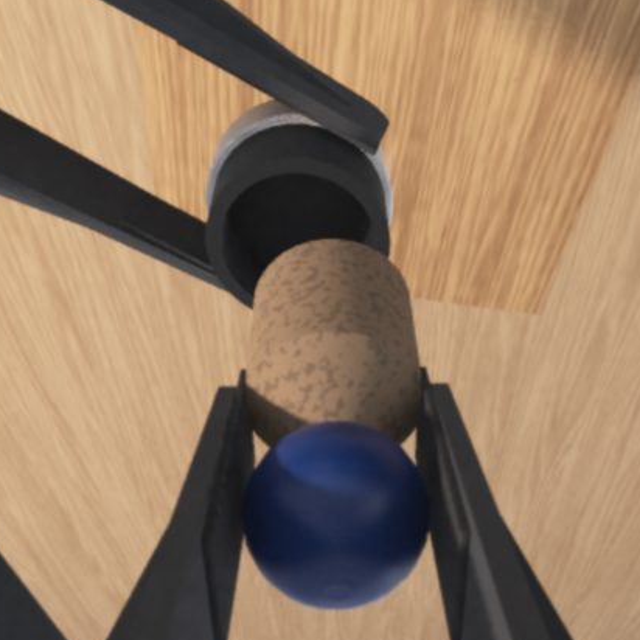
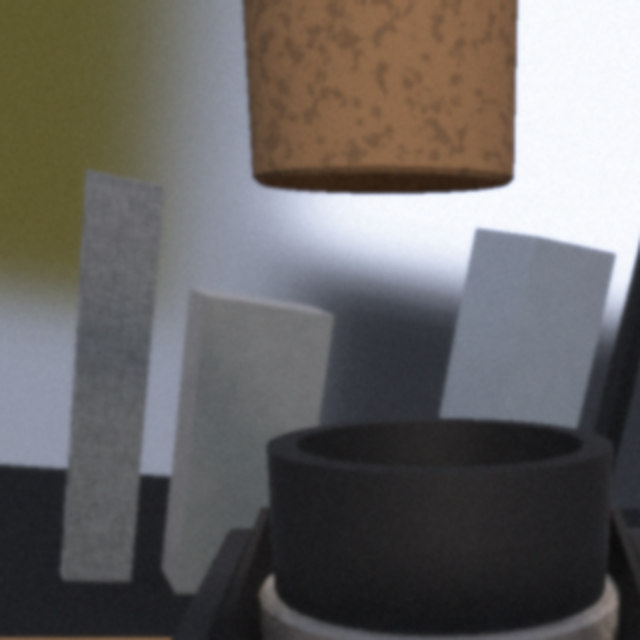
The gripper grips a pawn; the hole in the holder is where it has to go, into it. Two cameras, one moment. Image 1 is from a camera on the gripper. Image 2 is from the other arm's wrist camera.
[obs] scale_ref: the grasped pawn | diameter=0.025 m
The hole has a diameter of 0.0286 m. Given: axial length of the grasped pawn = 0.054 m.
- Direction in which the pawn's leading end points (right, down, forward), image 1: [-0.05, -0.69, 0.72]
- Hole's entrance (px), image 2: [439, 441]

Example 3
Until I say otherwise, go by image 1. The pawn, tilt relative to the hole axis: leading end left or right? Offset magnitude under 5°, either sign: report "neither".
neither
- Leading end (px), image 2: [384, 185]
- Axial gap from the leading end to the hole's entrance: 23.9 mm

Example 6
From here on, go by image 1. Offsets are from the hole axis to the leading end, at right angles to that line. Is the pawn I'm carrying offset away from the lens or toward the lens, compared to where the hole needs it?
It's offset toward the lens.

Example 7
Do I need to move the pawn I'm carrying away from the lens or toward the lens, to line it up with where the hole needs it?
I need to move it away from the lens.
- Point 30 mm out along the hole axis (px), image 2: [439, 107]

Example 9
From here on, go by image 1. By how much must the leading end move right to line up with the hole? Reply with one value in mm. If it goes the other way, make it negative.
-5.9

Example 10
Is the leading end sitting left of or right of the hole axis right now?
Right
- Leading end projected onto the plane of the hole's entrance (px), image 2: [389, 434]
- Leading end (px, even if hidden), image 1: [332, 307]
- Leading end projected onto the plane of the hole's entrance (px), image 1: [331, 232]
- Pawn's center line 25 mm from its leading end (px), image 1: [334, 412]
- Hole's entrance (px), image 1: [298, 246]
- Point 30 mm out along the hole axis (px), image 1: [294, 345]
